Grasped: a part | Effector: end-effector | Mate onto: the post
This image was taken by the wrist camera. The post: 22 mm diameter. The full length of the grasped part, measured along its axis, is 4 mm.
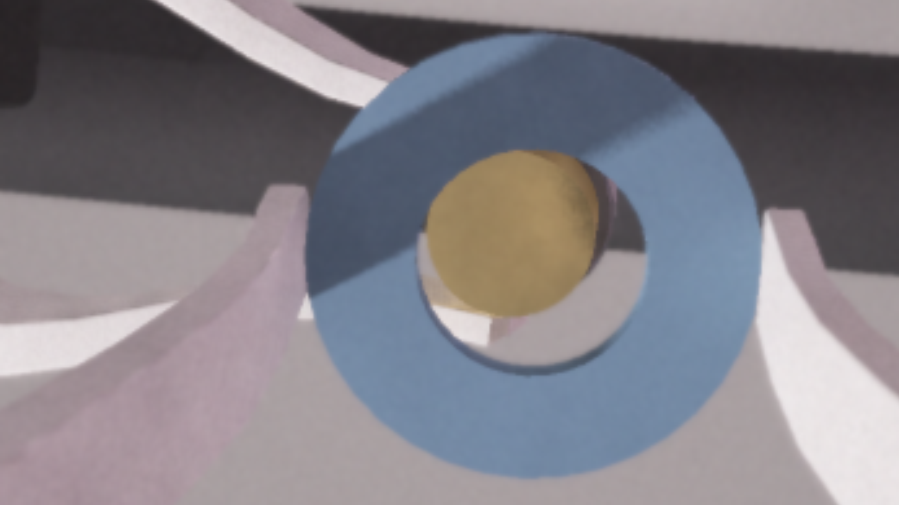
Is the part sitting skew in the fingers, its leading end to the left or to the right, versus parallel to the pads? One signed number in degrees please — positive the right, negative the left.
0
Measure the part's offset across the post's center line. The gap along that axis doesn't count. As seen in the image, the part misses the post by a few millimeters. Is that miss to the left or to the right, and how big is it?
To the right, 4 mm
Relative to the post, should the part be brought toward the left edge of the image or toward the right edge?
It should be brought toward the left edge.
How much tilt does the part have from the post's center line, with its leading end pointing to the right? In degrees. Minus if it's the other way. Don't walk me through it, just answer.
-4
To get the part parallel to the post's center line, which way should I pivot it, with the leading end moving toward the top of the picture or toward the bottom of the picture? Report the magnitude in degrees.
3° down
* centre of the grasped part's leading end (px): [532, 256]
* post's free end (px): [510, 234]
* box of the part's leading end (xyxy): [312, 33, 756, 465]
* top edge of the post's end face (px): [510, 151]
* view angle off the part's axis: 14°
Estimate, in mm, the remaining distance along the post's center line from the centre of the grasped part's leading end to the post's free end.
Hard to tell when looking along the axis: roughly 12 to 31 mm. A look from the side would settle it.
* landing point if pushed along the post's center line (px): [540, 234]
